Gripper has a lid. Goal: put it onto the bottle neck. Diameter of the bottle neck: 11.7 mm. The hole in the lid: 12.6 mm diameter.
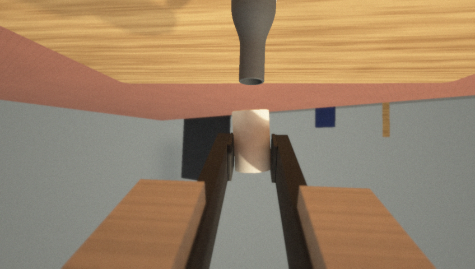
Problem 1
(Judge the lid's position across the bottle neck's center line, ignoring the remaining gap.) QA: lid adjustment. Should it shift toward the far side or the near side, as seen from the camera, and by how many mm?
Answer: Far side, 3 mm

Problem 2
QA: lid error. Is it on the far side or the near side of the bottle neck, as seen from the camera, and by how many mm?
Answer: Near side, 3 mm

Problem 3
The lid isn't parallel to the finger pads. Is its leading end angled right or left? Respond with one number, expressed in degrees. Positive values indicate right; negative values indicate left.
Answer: -4.4

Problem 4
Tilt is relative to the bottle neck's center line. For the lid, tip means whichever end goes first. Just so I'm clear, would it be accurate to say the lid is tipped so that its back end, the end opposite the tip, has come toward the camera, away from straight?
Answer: No

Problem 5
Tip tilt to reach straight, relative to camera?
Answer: 6.2° away from the camera.

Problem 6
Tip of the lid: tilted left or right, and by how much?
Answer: Left by 4.5°

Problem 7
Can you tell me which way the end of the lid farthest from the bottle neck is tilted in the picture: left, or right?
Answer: Right

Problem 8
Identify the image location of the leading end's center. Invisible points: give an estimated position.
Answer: (250, 110)

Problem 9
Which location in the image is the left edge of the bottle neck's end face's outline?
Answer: (238, 81)

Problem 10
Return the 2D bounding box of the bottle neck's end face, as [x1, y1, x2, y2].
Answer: [238, 78, 264, 85]

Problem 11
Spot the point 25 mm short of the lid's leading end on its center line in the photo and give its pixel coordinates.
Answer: (252, 166)

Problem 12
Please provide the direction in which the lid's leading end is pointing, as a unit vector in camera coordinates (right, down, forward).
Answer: [-0.05, -1.00, -0.04]

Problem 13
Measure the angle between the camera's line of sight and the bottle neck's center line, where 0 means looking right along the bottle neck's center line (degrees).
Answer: 73.7°

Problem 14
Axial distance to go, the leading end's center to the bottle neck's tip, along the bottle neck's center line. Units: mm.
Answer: 14 mm

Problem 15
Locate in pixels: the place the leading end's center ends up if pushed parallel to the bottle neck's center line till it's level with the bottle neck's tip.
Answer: (250, 79)
